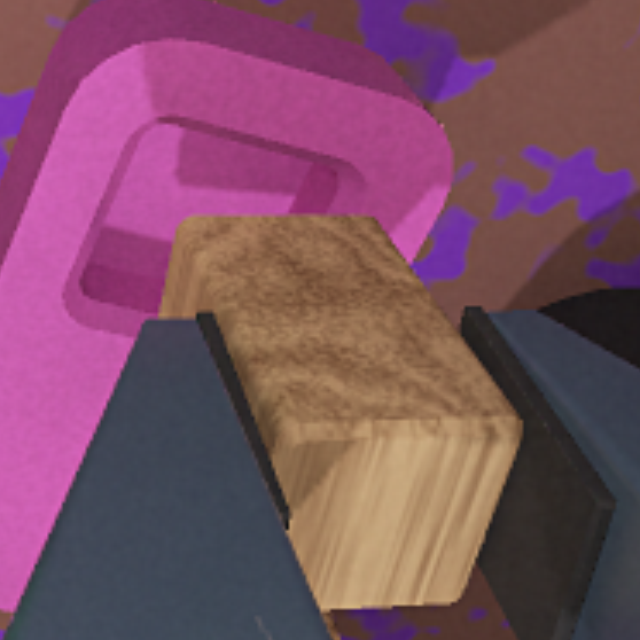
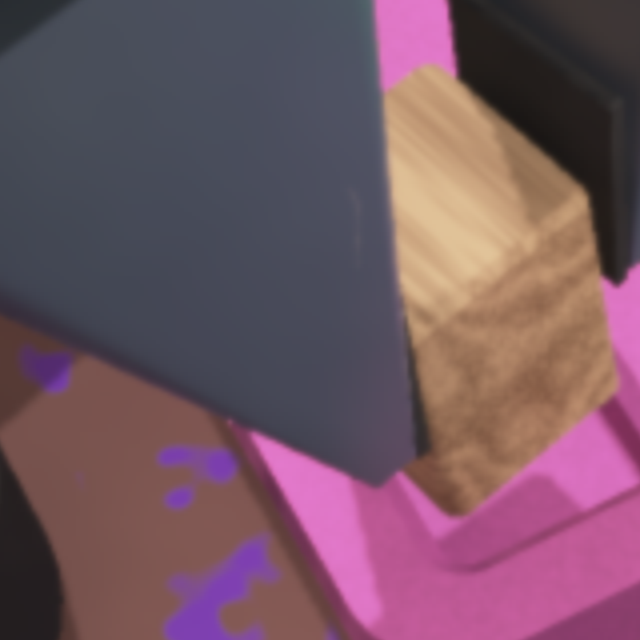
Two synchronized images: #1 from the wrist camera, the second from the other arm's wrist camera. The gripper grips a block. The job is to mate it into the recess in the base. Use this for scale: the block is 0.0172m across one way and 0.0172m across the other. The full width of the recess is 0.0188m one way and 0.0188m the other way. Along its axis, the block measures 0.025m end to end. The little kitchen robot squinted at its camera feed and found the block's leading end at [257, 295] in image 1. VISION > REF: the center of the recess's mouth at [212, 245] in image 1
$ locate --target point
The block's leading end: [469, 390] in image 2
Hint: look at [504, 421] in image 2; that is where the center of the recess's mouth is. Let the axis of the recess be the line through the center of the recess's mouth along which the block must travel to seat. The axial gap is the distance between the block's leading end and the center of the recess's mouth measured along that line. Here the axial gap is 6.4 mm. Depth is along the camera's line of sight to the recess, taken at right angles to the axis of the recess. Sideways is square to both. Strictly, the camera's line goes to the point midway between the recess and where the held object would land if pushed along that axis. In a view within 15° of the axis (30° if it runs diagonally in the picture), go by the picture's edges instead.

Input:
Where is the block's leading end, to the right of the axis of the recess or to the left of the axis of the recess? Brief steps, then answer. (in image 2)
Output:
Leading end at [469, 390], recess at [504, 421]
Gap along the axis ≈ 6.4 mm
Pushed straight in, it lands at [476, 434]
Its miss has a component of 29.4 px to the left
Scale that way ≈ 12.53 px/mm
Offset = 29.4 / 12.53 = 2.3 mm
Answer: left

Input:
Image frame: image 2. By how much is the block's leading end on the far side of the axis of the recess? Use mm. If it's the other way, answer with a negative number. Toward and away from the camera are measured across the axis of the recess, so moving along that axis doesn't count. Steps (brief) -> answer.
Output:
Image 2: leading end at [469, 390], recess at [504, 421]
Image 1: leading end at [257, 295], recess at [212, 245]
Let g be the gap along the axis, d the offset away from image 2's camera, and s the offset to the right in image 2
s ≈ -2.3 mm
In image 2 it looks 2.7 mm out along the axis: 0.54 g + 0.84 d + 0.01 s = 2.7
In image 1 it looks 1.9 mm across the axis (right is positive): -0.89 d - 0.46 s = 1.9
Solving: g = 6.5 mm, d = -0.9 mm
Answer: -0.9

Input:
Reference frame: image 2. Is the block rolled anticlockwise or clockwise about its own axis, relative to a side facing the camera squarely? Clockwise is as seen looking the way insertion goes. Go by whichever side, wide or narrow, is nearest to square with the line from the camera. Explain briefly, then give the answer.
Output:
Across its leading end, its midline runs from [393, 453] to [545, 328]
Square to the camera, that would run from [372, 418] to [567, 362]
So it's rolled about 27° anticlockwise
Answer: anticlockwise

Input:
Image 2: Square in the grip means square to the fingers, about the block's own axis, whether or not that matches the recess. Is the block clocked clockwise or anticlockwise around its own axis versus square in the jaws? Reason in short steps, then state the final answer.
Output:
Across its leading end, its midline runs from [393, 453] to [545, 328]
Square in the fingers, that would run from [397, 457] to [540, 325]
So it's rolled about 4° clockwise
Answer: clockwise

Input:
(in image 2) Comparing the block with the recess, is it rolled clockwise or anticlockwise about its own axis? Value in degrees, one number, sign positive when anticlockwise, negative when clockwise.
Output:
13

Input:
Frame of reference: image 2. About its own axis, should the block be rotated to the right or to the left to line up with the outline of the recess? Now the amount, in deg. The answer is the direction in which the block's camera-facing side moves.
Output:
13° left

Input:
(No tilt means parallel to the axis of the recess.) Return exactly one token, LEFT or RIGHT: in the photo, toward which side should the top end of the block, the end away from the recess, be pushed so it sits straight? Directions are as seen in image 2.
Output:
RIGHT

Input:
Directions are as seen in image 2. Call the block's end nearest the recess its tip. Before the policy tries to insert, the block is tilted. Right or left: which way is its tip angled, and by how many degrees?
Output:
Right, 4 degrees

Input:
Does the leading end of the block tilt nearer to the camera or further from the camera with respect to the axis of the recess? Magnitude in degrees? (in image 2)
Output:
1° further
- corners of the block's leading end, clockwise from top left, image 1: [183, 218], [367, 217], [325, 367], [153, 370]
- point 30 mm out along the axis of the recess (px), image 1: [318, 500]
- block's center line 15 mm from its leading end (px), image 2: [437, 279]
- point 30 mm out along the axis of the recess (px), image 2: [473, 181]
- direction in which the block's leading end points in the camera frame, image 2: [0.10, 0.40, 0.91]
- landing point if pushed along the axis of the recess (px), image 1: [238, 252]

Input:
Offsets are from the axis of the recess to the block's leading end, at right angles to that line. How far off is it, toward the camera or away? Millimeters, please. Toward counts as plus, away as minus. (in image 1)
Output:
-1.7 mm

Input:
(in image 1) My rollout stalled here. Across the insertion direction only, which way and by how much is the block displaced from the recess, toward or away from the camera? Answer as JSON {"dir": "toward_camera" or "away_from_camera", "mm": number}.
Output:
{"dir": "away_from_camera", "mm": 1.7}

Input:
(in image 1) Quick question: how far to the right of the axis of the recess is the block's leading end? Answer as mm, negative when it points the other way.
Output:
1.8

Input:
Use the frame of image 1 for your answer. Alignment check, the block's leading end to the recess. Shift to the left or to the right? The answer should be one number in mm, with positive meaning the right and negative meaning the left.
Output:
-1.8
